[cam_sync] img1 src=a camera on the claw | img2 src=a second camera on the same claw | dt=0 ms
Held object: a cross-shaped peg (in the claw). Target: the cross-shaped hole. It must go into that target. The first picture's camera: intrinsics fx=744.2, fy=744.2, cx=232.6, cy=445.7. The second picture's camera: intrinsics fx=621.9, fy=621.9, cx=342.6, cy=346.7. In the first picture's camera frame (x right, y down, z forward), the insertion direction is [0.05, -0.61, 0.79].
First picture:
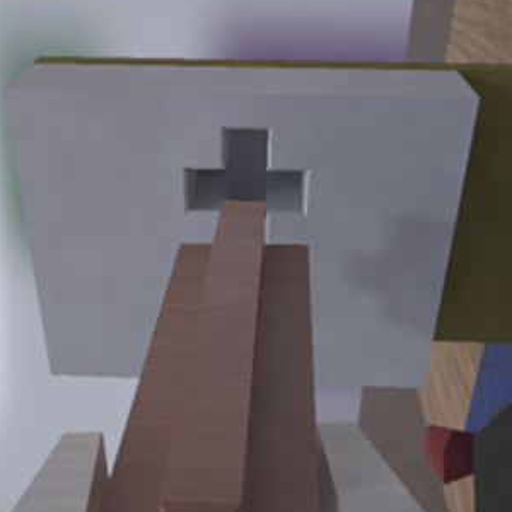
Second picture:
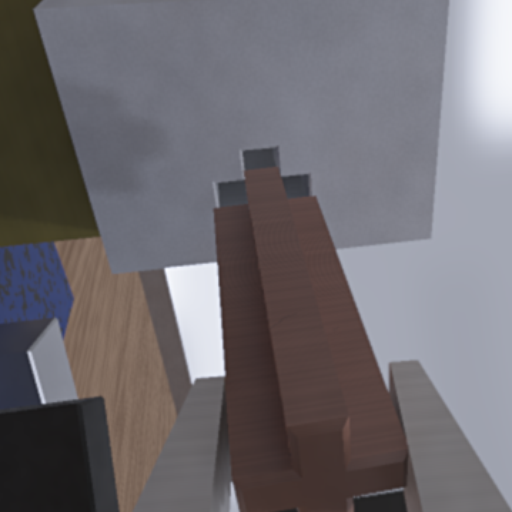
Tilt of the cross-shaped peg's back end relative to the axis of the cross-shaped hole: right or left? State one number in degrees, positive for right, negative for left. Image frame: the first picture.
-1
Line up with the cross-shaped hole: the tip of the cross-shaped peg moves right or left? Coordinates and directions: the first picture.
Left
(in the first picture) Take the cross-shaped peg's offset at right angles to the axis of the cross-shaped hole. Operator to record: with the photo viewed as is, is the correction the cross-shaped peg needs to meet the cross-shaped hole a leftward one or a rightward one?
Leftward
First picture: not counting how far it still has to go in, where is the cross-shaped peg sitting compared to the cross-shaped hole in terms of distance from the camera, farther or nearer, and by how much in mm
farther, 5.9 mm
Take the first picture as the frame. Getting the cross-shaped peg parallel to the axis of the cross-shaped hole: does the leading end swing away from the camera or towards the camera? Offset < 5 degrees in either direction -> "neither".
neither
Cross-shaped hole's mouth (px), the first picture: (245, 192)
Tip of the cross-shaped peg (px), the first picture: (244, 261)
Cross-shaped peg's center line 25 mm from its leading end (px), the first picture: (237, 316)
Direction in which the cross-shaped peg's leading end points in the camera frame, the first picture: [0.06, -0.61, 0.79]
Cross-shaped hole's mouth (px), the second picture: (264, 194)
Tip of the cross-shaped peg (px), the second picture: (266, 215)
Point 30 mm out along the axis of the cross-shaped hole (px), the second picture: (273, 242)
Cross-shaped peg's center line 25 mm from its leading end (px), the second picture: (276, 262)
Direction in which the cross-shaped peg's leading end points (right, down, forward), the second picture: [-0.19, -0.61, 0.77]
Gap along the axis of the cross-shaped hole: 25.8 mm
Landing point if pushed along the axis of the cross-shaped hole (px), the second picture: (259, 176)
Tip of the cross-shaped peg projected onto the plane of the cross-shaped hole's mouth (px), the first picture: (248, 217)
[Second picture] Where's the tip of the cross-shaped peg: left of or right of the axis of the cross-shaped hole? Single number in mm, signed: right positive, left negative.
-0.4
